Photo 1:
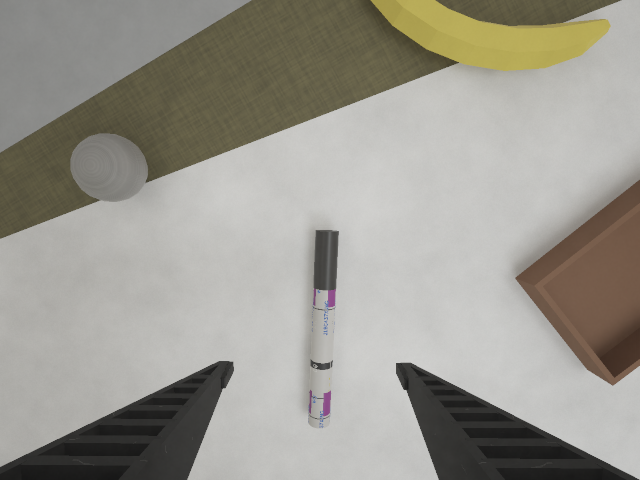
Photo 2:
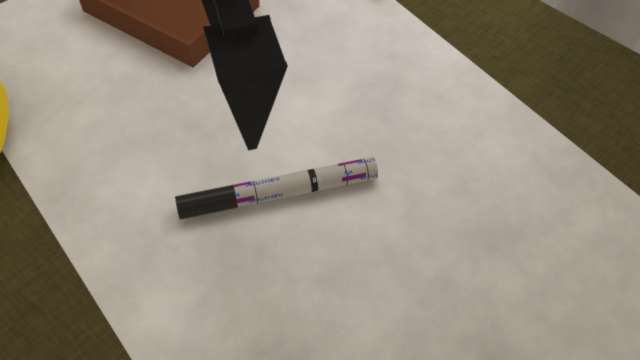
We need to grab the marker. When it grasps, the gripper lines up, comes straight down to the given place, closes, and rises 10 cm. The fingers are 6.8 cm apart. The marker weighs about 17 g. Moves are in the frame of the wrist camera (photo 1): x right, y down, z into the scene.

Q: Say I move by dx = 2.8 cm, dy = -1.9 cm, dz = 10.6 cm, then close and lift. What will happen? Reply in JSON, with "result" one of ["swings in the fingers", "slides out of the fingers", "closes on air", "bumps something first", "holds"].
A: {"result": "holds"}

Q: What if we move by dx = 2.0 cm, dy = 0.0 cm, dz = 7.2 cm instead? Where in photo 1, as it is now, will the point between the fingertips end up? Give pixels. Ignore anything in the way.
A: (348, 326)

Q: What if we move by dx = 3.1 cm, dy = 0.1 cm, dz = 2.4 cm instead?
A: (378, 351)

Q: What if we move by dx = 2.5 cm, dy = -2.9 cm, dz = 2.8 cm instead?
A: (365, 288)
